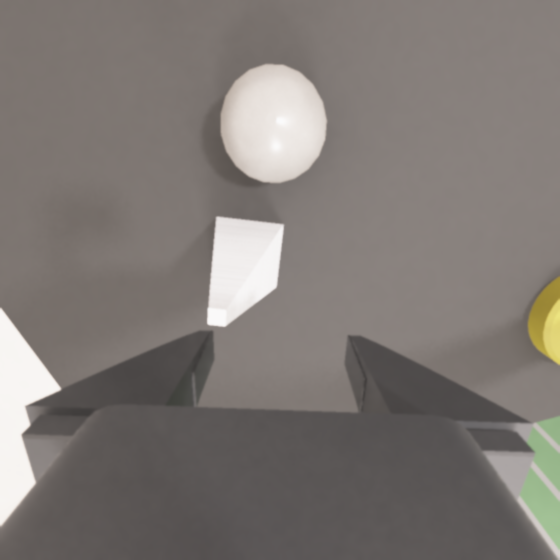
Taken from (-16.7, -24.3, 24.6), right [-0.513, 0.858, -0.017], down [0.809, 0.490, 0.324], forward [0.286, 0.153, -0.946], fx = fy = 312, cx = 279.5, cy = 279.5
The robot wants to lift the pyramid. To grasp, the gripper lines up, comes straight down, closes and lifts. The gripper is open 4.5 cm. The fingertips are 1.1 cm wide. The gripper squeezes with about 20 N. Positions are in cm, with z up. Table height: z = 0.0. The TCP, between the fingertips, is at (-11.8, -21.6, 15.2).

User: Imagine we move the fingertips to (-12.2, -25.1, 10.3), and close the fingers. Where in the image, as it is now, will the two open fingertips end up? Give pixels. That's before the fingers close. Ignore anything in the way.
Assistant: (174, 250) and (270, 253)

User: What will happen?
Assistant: The fingers miss it, and close on air.
